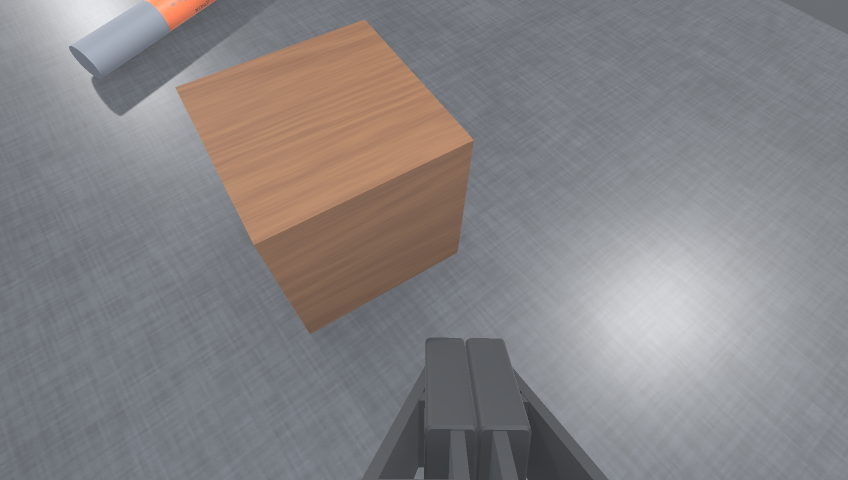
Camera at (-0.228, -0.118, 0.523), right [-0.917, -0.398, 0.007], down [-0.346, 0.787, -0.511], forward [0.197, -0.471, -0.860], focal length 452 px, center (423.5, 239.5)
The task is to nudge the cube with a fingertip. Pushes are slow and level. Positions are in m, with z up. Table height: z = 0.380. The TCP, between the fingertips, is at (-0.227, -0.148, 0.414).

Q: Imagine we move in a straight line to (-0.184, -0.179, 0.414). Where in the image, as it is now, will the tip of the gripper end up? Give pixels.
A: (365, 214)

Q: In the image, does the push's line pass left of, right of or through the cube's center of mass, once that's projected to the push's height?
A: Through it

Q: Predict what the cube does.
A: It slides along with almost no turn.
